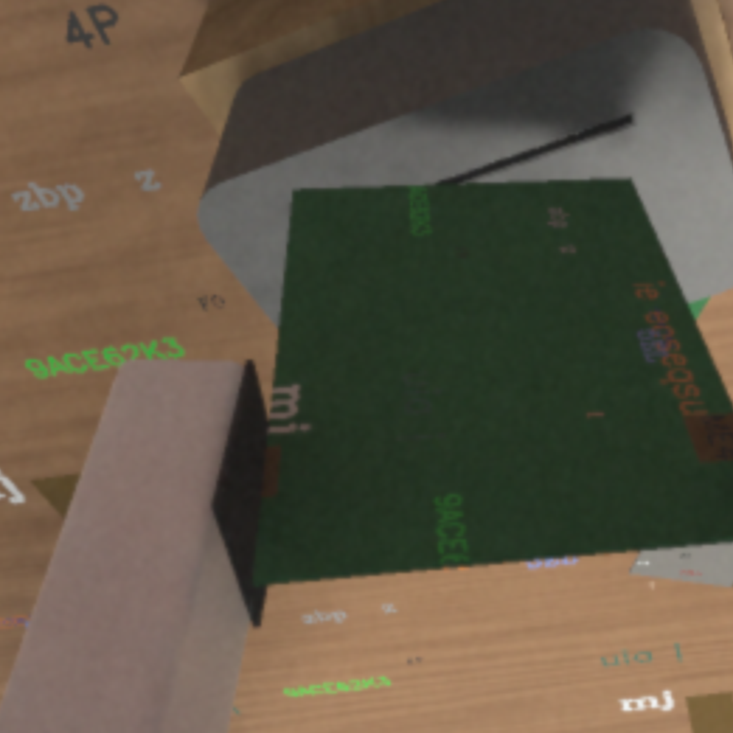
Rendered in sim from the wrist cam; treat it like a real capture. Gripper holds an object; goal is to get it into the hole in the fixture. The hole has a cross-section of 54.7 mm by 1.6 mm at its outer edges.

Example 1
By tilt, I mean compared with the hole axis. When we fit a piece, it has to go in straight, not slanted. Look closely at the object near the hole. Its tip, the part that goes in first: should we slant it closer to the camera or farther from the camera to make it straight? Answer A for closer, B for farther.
A
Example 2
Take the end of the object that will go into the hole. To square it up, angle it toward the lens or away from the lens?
Toward the lens
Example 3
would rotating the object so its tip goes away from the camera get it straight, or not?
no
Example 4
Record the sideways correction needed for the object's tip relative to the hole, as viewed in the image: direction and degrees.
Right, 6°
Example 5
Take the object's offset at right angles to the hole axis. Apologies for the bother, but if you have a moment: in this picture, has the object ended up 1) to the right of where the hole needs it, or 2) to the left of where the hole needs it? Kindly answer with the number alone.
2
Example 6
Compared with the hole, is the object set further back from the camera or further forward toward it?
Further forward
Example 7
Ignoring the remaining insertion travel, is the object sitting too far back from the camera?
No.
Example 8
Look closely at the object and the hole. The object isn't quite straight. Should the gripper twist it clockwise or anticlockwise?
anticlockwise
